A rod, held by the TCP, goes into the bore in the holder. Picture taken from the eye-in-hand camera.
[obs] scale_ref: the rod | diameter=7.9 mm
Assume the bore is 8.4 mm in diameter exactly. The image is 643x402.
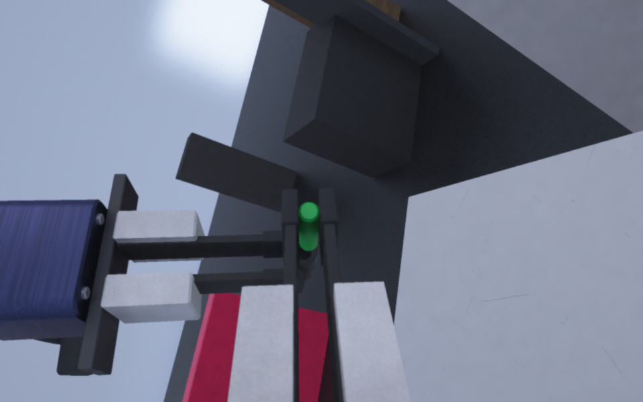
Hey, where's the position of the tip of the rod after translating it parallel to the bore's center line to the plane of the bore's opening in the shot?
[307, 251]
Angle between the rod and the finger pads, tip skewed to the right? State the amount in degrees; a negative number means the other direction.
0
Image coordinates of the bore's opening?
[303, 251]
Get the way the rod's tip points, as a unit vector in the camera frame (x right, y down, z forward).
[-0.03, 0.41, 0.91]
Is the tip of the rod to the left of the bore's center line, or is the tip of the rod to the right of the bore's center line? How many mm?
Right, 2.2 mm
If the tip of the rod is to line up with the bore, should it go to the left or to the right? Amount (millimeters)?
Left, 2.2 mm
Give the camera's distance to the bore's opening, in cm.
19.6 cm
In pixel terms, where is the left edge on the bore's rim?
[294, 250]
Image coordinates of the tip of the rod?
[308, 243]
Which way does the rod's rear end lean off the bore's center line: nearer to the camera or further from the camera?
Nearer
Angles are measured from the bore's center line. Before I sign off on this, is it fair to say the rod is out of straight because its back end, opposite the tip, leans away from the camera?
No
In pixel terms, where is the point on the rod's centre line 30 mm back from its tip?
[309, 218]
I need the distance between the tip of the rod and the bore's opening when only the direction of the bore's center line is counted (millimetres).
10.3 mm
